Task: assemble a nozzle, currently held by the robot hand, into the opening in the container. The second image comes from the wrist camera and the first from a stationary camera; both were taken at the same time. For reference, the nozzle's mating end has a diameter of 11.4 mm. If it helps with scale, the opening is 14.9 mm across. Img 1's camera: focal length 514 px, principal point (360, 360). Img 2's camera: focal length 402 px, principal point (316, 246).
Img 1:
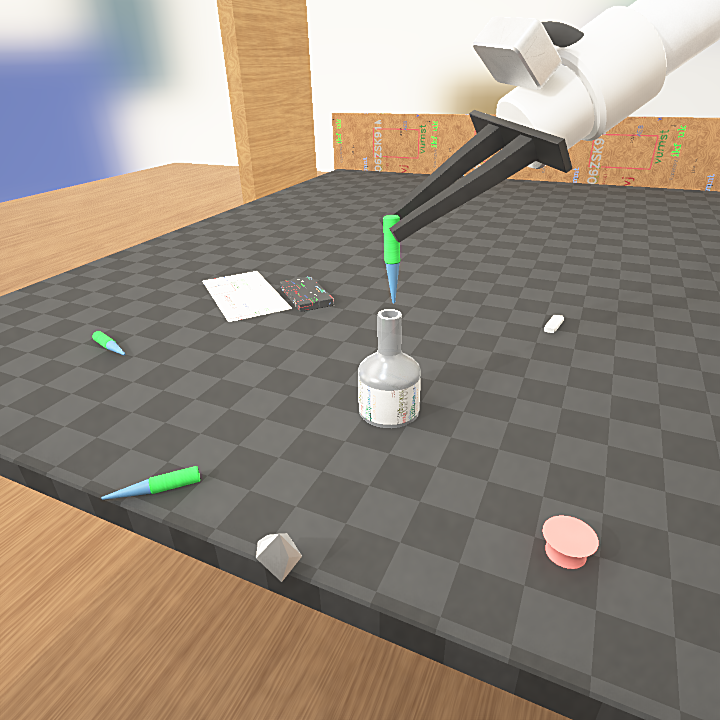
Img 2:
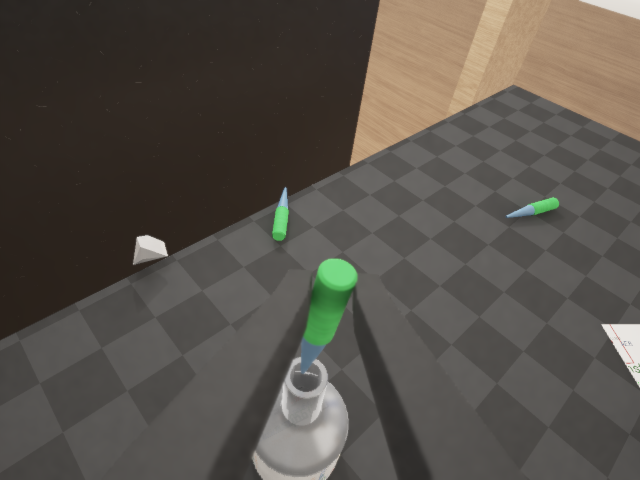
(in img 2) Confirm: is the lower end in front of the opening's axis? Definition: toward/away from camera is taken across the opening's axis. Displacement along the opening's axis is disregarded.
yes
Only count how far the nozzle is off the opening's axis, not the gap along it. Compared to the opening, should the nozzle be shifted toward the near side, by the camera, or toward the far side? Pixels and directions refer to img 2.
Toward the far side, 2.9 mm.
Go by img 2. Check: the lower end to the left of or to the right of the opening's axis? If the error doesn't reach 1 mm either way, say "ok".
left
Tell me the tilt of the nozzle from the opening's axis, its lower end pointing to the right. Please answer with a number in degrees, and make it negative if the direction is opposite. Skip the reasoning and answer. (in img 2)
-5.3
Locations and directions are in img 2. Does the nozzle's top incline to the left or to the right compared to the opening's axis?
right
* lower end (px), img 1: (393, 302)
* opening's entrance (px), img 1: (389, 314)
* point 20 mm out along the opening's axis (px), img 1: (389, 292)
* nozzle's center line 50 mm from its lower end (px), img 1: (392, 242)
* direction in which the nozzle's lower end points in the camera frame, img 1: [0.06, 0.90, 0.42]
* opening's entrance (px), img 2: (306, 376)
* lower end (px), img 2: (302, 371)
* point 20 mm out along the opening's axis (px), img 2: (309, 355)
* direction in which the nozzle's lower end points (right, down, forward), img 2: [-0.18, 0.66, 0.73]
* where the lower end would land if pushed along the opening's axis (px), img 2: (301, 381)
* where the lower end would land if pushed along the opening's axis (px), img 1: (393, 314)
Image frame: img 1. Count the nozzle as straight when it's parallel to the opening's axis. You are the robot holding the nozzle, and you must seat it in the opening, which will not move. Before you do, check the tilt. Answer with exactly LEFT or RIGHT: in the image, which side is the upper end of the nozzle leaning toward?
LEFT
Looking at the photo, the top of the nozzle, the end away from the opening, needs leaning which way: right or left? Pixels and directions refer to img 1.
right
